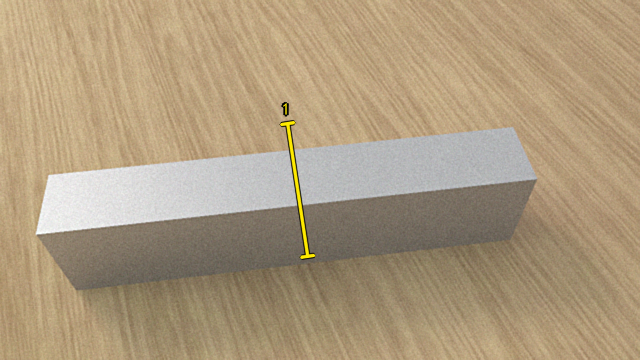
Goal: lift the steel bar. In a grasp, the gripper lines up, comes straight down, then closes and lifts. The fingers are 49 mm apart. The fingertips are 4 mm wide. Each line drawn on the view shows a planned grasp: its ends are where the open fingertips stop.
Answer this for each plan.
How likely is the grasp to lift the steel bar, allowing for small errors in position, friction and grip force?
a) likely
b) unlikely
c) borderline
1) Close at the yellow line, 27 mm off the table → a
